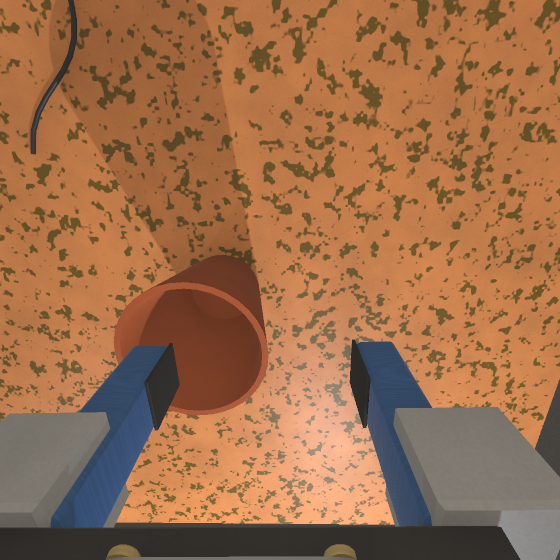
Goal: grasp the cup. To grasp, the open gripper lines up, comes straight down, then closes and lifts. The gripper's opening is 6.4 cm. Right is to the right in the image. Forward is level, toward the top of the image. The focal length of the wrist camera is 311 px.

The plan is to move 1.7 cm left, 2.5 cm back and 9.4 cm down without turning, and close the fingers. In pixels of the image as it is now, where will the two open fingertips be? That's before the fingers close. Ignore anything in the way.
(201, 313) and (295, 311)

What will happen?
It's held firmly, and lifts cleanly.
